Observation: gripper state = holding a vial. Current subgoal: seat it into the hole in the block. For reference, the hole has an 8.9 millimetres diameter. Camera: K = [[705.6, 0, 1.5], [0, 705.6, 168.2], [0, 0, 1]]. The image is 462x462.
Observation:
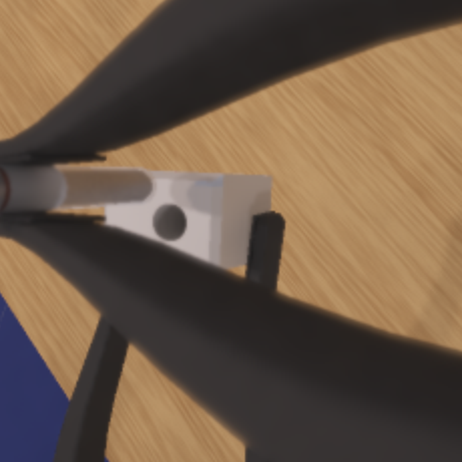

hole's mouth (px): [169, 222]
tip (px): [141, 186]
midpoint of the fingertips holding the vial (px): [9, 188]
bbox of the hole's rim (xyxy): [152, 203, 186, 241]
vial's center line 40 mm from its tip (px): [29, 188]
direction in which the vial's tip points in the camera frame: [0.66, 0.01, 0.75]

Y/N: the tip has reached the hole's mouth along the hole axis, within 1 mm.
no
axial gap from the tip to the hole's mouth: 11.7 mm
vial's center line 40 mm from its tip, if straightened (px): [30, 186]
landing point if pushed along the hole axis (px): [166, 186]

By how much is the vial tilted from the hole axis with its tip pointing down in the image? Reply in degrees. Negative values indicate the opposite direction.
-1

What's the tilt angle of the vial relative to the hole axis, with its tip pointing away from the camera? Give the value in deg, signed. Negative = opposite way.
-1

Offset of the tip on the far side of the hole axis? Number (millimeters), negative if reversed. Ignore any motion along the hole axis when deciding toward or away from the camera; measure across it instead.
0.3
